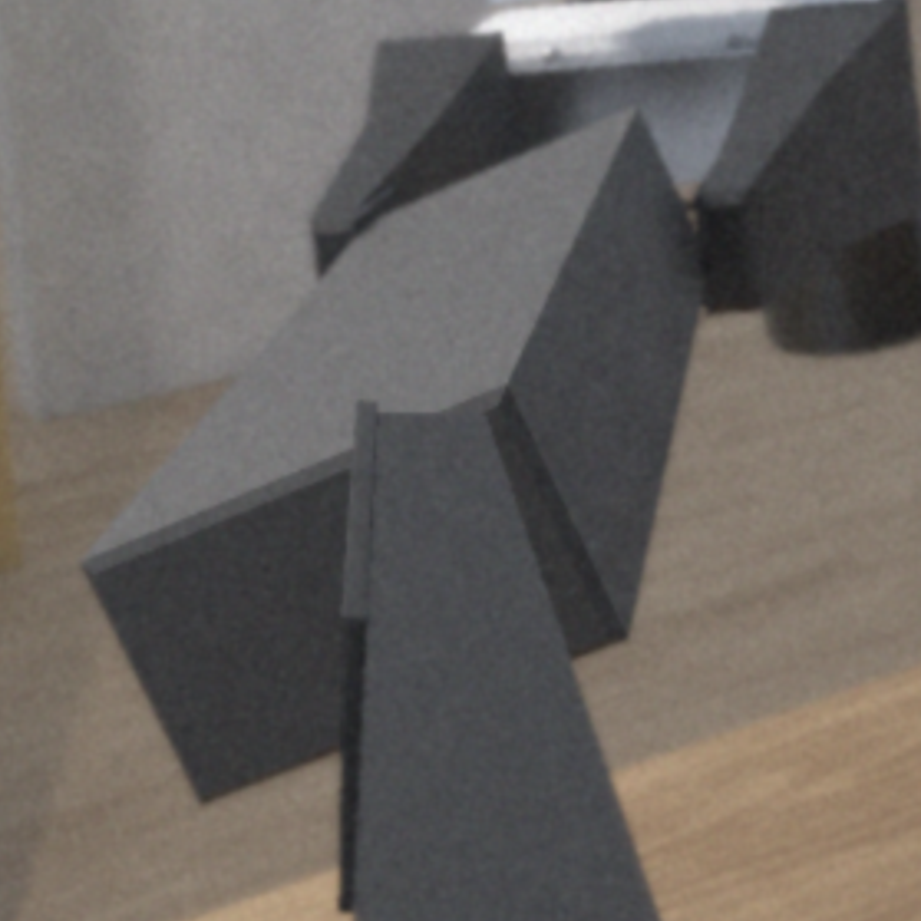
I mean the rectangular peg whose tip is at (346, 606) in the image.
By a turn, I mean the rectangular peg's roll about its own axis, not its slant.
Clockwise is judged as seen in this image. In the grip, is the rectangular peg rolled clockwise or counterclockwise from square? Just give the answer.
Counterclockwise
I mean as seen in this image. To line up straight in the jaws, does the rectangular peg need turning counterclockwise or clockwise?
Clockwise
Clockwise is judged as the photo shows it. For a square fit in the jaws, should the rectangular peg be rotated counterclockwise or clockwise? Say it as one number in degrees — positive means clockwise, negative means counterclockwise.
19
